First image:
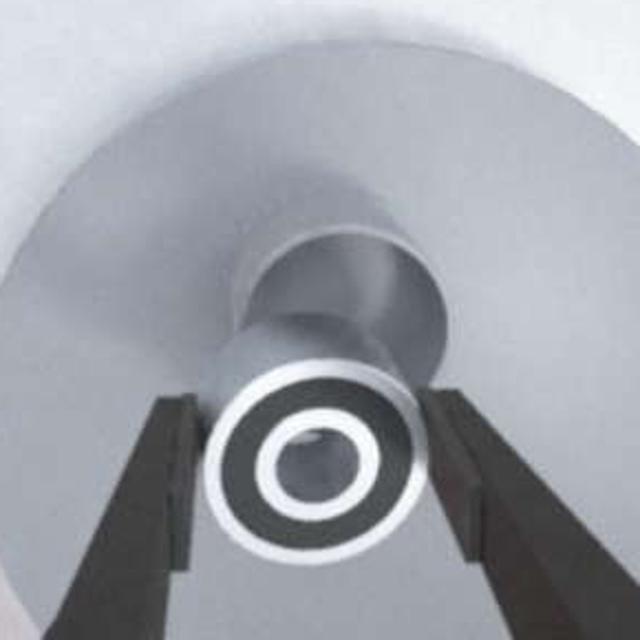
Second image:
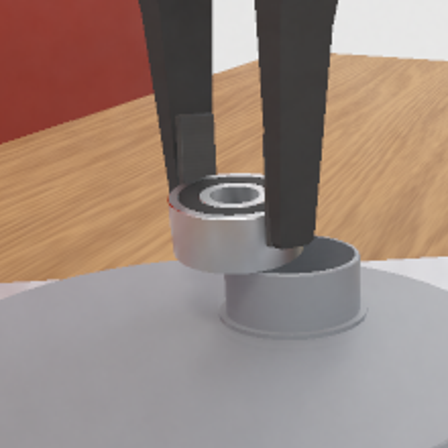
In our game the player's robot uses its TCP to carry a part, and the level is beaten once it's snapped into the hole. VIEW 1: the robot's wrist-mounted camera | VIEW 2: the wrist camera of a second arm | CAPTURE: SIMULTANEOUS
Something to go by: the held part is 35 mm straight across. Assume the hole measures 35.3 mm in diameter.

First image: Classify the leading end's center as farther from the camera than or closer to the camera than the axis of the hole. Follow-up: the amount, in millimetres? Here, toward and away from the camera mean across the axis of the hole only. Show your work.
The first image: leading end at [299, 407], hole at [345, 333]
The second image: leading end at [239, 247], hole at [292, 253]
Let g be the gap along the axis, d the offset away from the first image's camera, and s the offset to the right in the first image
s ≈ -11.0 mm
In the first image it looks 8.4 mm out along the axis: 0.42 g + 0.91 d + 0.08 s = 8.4
In the second image it looks 1.8 mm out along the axis: 0.95 g - 0.25 d - 0.18 s = 1.8
Solving: g = 2.2 mm, d = 9.2 mm
Answer: farther, 9.2 mm

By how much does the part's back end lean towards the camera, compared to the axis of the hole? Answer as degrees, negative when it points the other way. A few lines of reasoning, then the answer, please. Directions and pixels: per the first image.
If it were straight, the part would be seen about 28° from end-on
It's seen about 34° from end-on
Its back end leans 34 - 28 = 6° farther from the camera, so its leading end points closer to the camera
Answer: -6

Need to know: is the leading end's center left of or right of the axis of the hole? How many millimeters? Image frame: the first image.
left, 11.0 mm
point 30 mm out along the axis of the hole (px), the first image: [382, 423]
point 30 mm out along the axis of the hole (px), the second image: [289, 147]
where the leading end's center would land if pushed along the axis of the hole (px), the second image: [239, 255]
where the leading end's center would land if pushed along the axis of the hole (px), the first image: [298, 401]
